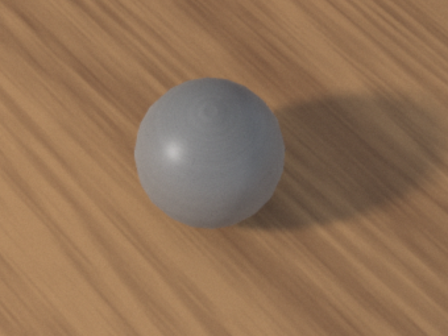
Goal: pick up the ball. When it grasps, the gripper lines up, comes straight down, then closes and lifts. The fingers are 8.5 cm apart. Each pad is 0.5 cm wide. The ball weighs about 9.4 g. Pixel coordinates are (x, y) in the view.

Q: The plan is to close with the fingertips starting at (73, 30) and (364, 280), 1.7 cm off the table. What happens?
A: It's held firmly, and lifts cleanly.
